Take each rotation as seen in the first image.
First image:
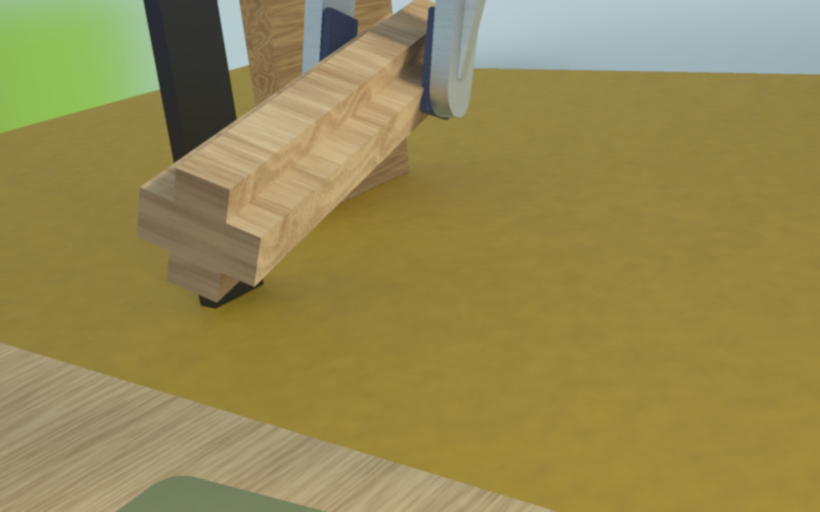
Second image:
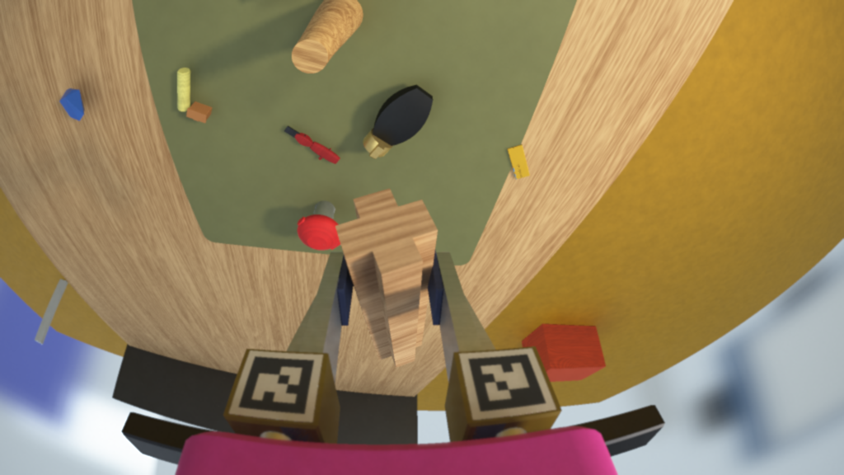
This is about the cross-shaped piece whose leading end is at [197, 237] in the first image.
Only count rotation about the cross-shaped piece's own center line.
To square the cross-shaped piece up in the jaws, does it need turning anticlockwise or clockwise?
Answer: Anticlockwise

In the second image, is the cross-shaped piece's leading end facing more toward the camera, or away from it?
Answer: Away
